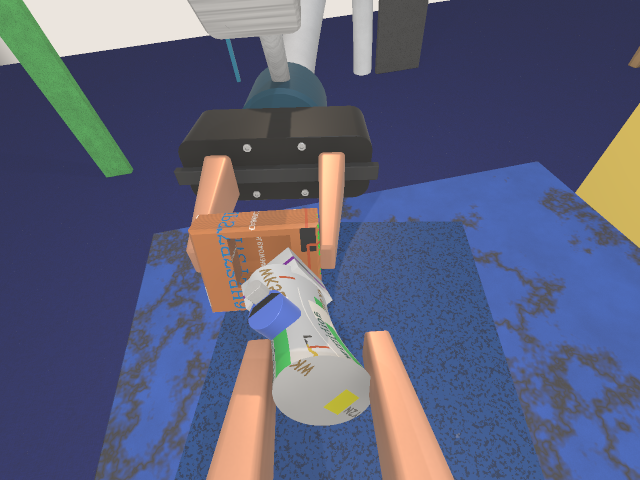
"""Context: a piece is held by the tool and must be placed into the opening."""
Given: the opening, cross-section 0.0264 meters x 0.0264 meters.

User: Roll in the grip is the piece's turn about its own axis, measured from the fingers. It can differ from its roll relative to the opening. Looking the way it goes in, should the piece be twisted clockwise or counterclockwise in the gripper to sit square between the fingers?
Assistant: It should be twisted clockwise in the gripper.

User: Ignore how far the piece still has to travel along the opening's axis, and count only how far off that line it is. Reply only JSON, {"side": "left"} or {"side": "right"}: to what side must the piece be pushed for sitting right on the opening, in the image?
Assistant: {"side": "left"}

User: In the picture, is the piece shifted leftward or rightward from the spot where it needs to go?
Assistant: It's shifted rightward.

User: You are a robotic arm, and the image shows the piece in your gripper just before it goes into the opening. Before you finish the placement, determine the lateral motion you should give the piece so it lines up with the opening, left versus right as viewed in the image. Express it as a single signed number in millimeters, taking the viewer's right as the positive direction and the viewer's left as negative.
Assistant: -9 mm

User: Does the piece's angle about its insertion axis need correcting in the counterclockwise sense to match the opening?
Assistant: No.

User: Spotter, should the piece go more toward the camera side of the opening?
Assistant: Yes

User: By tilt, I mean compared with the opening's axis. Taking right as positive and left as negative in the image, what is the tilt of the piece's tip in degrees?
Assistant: -17°
